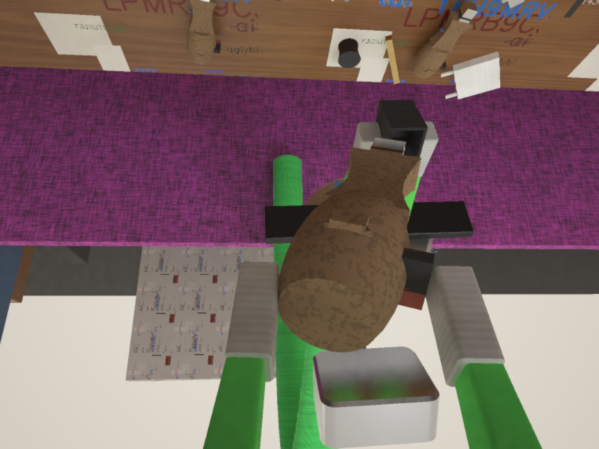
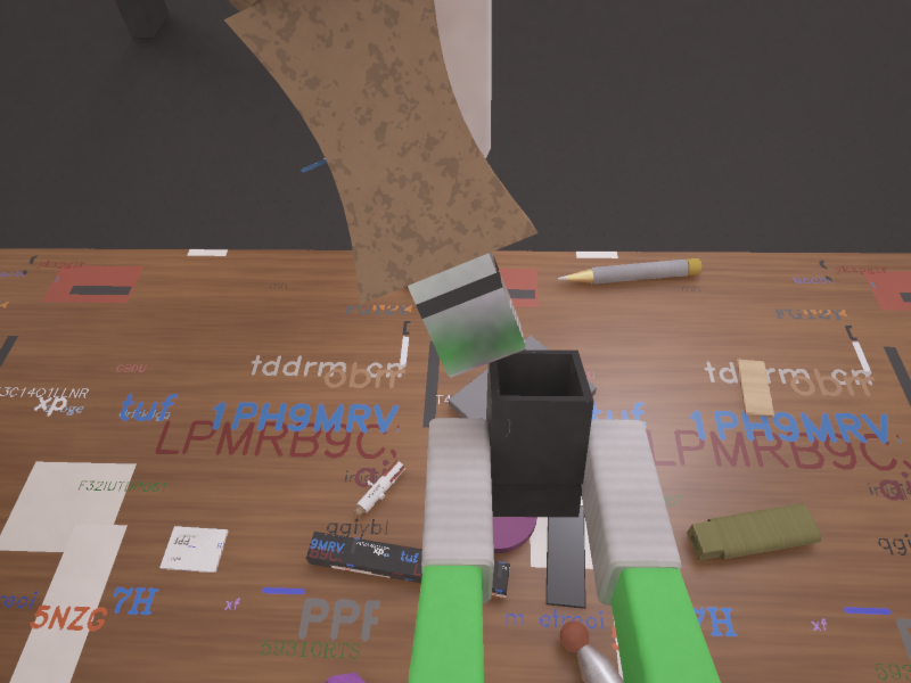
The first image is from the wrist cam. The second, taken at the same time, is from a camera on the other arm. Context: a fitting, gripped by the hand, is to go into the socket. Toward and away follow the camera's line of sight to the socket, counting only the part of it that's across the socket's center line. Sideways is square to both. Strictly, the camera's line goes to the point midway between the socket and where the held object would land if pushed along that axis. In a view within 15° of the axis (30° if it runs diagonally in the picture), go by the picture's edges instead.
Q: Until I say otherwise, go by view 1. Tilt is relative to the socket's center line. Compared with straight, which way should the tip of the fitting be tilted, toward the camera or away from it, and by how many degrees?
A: Toward the camera, 20.3°

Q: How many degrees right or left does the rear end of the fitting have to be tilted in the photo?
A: 14.8° right.

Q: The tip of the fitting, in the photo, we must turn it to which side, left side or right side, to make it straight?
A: left

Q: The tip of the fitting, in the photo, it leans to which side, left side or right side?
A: right

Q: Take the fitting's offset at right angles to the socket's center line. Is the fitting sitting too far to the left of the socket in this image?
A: Yes
